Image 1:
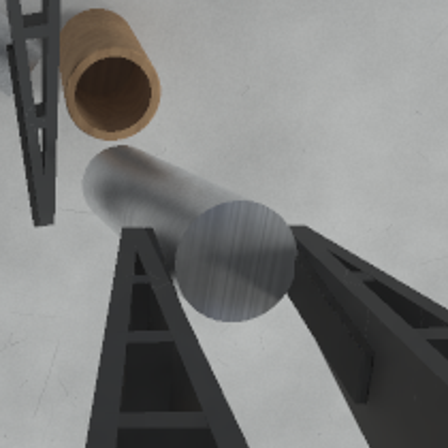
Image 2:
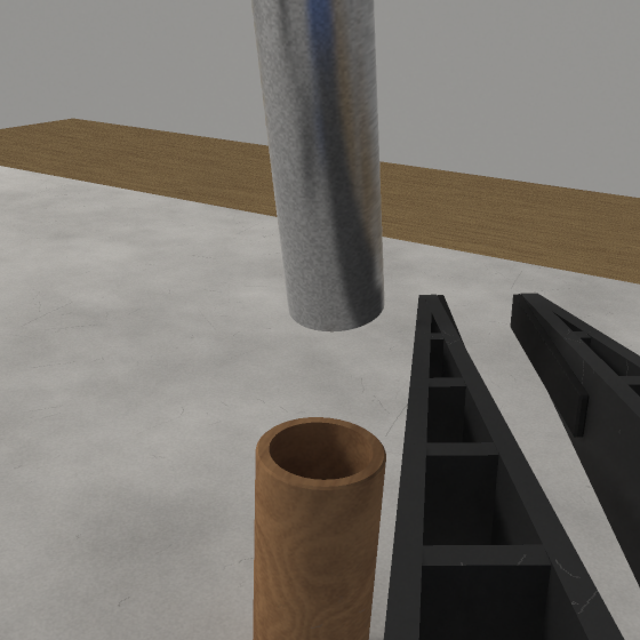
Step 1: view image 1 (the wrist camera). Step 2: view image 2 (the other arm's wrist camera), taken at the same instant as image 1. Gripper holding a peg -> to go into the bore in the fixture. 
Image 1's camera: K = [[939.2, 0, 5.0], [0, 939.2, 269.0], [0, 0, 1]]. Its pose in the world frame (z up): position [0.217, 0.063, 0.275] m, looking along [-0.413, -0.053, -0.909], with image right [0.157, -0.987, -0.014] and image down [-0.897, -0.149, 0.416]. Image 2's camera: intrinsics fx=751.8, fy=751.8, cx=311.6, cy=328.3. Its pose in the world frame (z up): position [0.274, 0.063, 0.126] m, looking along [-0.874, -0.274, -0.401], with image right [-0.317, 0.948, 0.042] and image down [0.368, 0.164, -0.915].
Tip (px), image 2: (336, 304)
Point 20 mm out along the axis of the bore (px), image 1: (121, 117)
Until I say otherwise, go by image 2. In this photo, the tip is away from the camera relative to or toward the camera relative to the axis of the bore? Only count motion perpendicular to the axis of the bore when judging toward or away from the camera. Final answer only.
Away
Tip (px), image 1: (120, 184)
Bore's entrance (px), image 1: (113, 94)
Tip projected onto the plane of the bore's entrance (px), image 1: (112, 155)
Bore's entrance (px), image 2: (321, 449)
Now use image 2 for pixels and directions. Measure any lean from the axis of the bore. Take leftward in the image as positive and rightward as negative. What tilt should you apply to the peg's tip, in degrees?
7°
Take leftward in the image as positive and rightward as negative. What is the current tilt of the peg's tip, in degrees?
-7°
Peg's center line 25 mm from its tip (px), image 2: (326, 174)
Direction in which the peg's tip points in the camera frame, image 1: [-0.08, -0.22, 0.97]
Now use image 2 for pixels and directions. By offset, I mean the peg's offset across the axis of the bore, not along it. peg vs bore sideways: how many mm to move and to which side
1 mm, left
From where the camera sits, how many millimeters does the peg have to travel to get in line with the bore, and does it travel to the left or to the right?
1 mm, to the left
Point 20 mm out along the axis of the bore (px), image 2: (326, 345)
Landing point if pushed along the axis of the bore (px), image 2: (330, 407)
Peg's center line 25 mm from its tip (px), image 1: (146, 201)
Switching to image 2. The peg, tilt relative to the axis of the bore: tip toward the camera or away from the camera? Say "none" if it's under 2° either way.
Away
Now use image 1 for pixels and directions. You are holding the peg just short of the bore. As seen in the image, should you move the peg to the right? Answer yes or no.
Yes
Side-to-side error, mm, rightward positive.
-5 mm
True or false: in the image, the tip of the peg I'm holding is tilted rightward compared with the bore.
False
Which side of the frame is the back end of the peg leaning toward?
Right
